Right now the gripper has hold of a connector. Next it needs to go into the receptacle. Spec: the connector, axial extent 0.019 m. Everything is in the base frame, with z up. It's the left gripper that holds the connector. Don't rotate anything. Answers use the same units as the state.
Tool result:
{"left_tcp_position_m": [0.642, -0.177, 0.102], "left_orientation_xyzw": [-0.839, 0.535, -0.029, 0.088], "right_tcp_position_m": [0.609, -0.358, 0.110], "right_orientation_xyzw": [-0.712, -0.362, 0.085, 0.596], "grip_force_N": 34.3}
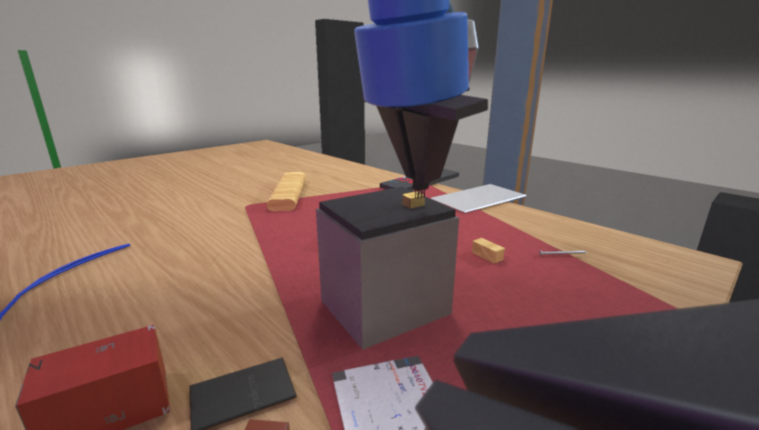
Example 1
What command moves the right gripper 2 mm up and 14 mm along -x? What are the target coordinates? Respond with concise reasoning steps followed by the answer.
Now at [0.609, -0.358, 0.110]
Move by [-0.014, 0.000, 0.002]
x: 0.609 - 0.014 = 0.595
y: -0.358 + 0.000 = -0.358
z: 0.110 + 0.002 = 0.112
Final answer: [0.595, -0.358, 0.112]
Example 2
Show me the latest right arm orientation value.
[-0.712, -0.362, 0.085, 0.596]
